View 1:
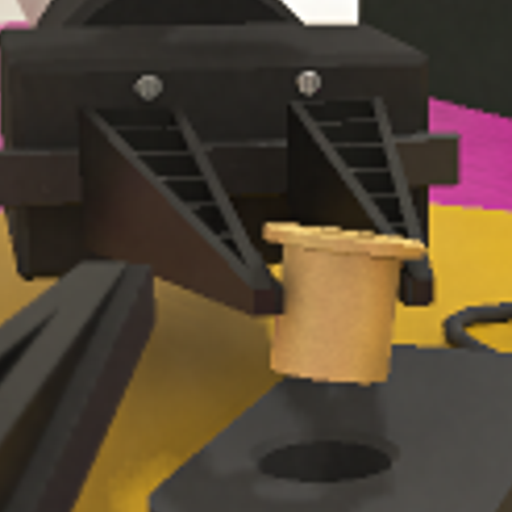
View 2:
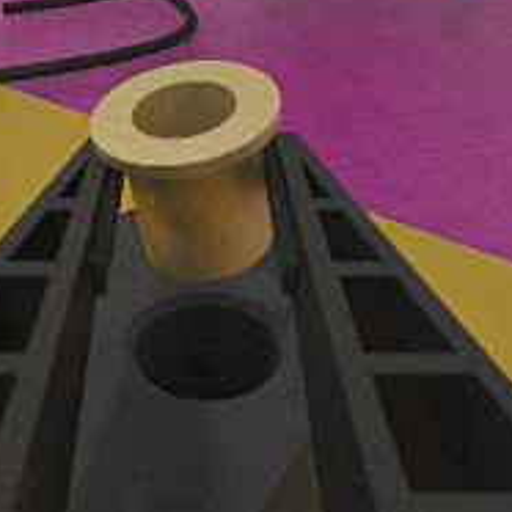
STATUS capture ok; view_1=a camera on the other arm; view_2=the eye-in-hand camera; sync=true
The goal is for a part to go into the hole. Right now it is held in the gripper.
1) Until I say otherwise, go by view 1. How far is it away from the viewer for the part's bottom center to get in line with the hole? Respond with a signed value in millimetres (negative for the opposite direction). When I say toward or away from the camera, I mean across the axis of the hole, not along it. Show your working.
View 1: bottom at (329, 372), hole at (324, 454)
View 2: bottom at (208, 235), hole at (207, 341)
Let g be the gap along the axis, d the offset away from view 1's camera, and s the offset to the right in view 1
s ≈ 0.8 mm
In view 1 it looks 13.0 mm out along the axis: 0.94 g + 0.34 d = 13.0
In view 2 it looks 15.0 mm out along the axis: 0.78 g - 0.61 d + 0.12 s = 15.0
Solving: g = 15.5 mm, d = -4.6 mm
Answer: 4.6
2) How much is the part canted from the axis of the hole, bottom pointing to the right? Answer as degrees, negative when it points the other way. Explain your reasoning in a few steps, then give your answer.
Bottom at (329, 372)
20 mm back along its center line: (343, 248)
If it were straight, that would be at (328, 251)
The difference has a component of 15.6 px to the right
At about 6.32 px/mm, that's 15.6 / 6.32 = 2.5 mm
Its tail end leans asin(2.5 / 20) = 7° that way, so its bottom points to the left
Answer: -7
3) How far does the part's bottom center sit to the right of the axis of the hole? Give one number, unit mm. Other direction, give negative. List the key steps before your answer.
Bottom at (329, 372), hole at (324, 454)
Gap along the axis ≈ 15.5 mm
Pushed straight in, it lands at (329, 464)
Its miss has a component of 5.0 px to the right
Scale that way ≈ 6.15 px/mm
Offset = 5.0 / 6.15 = 0.8 mm
Answer: 0.8
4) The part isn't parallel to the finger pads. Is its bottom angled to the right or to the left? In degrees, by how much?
9° left
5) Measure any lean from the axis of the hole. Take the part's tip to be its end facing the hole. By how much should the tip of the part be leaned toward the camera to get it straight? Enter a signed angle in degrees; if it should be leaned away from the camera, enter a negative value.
-10°
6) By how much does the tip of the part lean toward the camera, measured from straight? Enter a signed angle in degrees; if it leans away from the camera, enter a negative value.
10°
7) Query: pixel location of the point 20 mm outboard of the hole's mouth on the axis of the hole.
(323, 337)
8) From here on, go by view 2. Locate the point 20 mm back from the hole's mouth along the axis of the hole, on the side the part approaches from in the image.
(208, 225)
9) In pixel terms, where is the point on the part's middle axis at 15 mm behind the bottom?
(192, 152)
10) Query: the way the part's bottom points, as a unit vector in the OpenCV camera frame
[0.16, 0.84, 0.53]
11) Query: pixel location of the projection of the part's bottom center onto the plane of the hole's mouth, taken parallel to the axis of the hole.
(208, 321)
